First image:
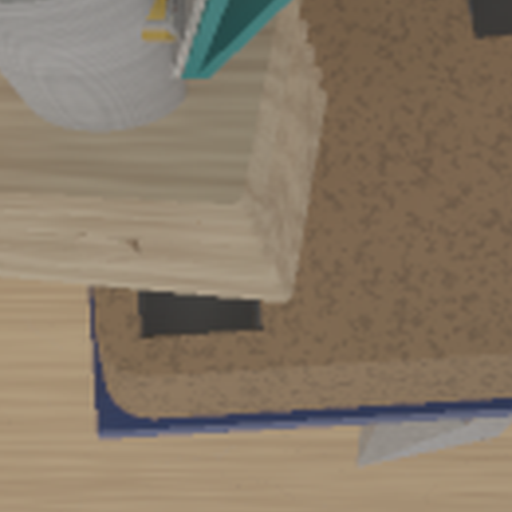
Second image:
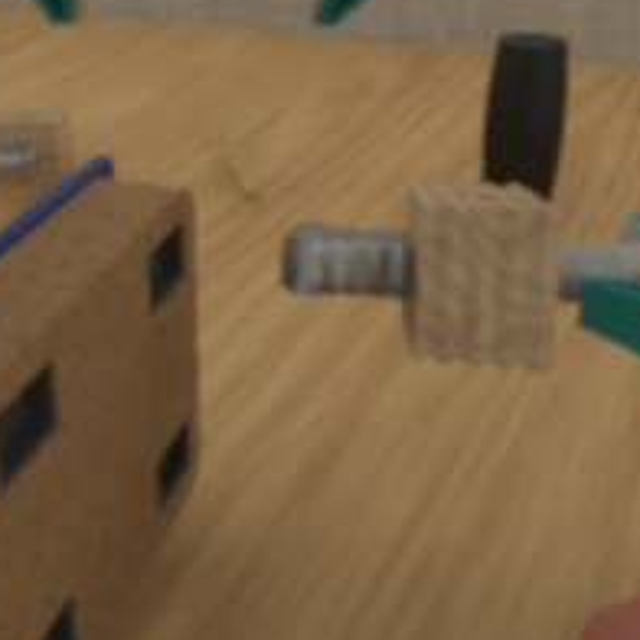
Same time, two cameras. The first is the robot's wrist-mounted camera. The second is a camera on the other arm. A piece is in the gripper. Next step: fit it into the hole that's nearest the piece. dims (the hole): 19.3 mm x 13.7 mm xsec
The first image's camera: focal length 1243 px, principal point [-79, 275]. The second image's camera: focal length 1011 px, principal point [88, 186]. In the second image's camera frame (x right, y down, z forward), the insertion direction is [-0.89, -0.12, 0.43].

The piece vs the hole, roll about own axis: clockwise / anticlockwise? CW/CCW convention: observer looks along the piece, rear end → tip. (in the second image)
clockwise
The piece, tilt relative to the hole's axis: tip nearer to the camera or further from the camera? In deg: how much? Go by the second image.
nearer, 11°
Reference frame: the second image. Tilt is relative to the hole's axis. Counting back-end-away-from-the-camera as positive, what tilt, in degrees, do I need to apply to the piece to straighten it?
-11 degrees
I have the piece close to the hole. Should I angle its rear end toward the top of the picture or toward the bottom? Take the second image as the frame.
Bottom
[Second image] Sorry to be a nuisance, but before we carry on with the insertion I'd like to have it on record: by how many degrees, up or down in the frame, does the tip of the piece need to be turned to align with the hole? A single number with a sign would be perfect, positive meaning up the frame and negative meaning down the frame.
+6°
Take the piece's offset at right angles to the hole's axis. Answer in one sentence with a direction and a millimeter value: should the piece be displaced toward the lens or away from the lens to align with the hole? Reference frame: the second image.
It should be displaced 3 mm away from the lens.
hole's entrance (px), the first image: [197, 294]
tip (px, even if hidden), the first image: [198, 262]
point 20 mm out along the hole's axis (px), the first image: [197, 244]
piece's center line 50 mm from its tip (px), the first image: [108, 98]
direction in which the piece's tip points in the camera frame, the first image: [0.41, 0.40, 0.82]
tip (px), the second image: [283, 256]
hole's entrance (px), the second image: [167, 266]
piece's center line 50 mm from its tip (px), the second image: [529, 270]
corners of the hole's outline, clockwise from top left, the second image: [181, 223], [183, 275], [152, 312], [150, 257]
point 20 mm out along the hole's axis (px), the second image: [250, 280]
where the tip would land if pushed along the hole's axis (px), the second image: [167, 239]
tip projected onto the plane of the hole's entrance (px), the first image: [199, 329]
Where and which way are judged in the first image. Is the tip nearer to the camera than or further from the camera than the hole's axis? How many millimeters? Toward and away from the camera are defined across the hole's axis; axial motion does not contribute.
nearer, 7 mm
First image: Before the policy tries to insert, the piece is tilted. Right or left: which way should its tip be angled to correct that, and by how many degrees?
Left, 12 degrees
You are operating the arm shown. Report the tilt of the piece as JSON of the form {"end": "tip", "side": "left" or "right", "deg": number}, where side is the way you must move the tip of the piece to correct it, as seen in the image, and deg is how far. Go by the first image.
{"end": "tip", "side": "left", "deg": 12}
